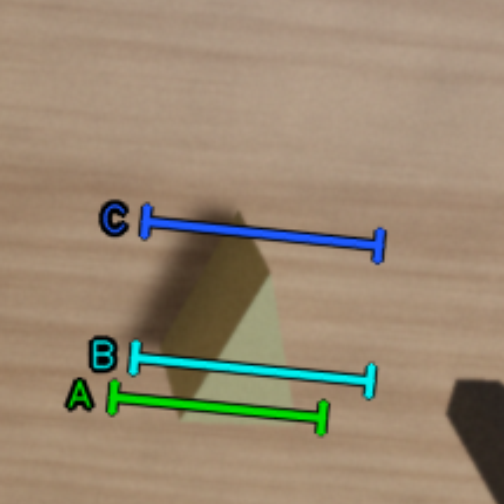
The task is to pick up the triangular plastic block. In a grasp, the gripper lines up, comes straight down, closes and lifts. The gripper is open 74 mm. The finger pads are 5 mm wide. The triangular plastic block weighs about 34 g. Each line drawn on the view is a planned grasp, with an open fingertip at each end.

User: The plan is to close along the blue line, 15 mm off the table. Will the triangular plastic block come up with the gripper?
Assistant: Yes
